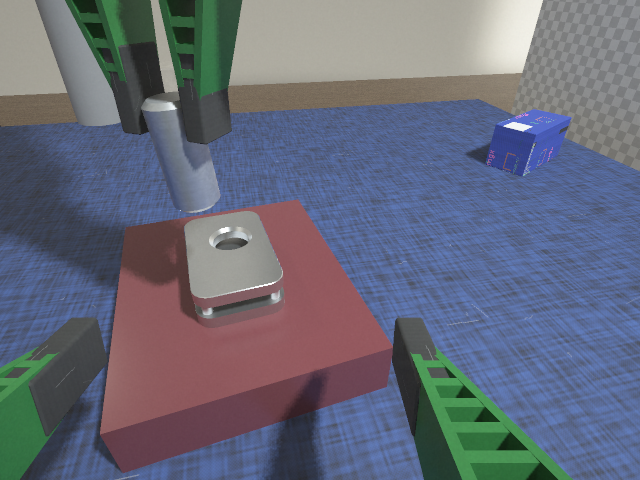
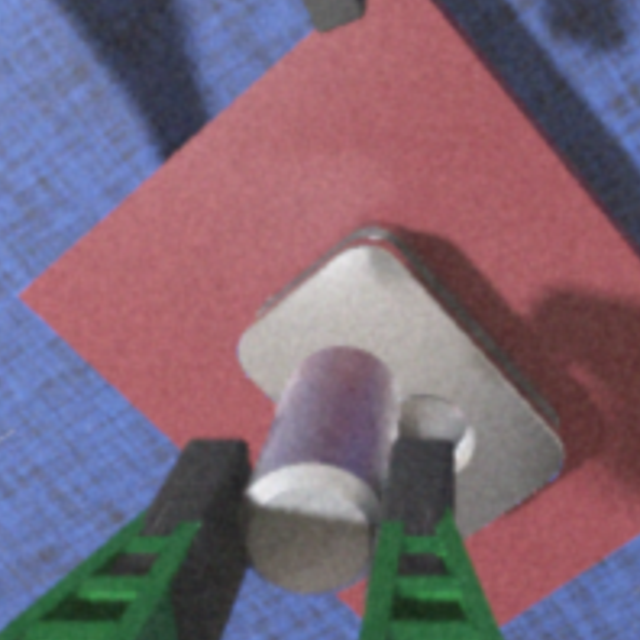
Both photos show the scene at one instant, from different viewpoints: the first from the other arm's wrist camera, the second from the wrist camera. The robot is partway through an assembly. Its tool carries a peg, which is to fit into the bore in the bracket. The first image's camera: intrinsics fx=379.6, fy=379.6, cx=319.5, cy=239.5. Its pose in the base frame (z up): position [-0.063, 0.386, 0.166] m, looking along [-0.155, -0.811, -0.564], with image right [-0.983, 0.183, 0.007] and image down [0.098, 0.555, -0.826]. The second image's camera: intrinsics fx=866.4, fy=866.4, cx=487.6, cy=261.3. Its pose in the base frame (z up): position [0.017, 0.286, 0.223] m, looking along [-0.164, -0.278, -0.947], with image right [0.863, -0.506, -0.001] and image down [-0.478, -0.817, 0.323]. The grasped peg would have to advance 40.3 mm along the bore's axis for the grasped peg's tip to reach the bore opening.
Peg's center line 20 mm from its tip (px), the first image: [185, 158]
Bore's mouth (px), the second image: [422, 439]
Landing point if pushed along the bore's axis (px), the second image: [373, 306]
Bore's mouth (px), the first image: [230, 237]
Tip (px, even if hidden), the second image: [344, 393]
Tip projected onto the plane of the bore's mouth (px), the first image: [212, 277]
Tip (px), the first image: [198, 203]
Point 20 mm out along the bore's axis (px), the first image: [225, 205]
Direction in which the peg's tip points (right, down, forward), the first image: [0.06, 0.81, 0.58]
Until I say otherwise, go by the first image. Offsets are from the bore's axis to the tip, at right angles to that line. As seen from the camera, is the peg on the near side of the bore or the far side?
near
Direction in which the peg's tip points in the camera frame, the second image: [-0.06, -0.28, 0.96]
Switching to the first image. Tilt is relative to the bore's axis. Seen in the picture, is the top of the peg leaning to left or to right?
left
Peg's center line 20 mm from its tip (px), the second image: [330, 450]
